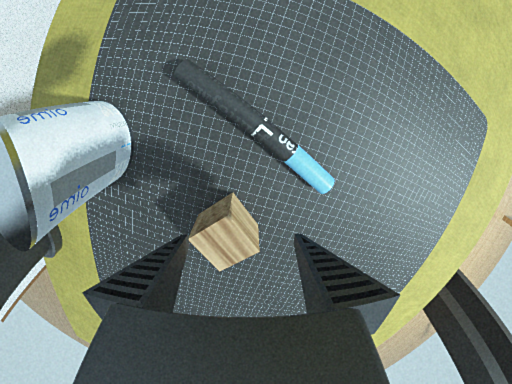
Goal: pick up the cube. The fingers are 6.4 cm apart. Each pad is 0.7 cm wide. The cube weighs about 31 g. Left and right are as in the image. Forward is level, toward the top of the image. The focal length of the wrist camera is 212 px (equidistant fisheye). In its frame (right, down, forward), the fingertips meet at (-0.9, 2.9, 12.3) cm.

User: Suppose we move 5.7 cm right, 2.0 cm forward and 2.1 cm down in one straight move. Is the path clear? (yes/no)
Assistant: yes
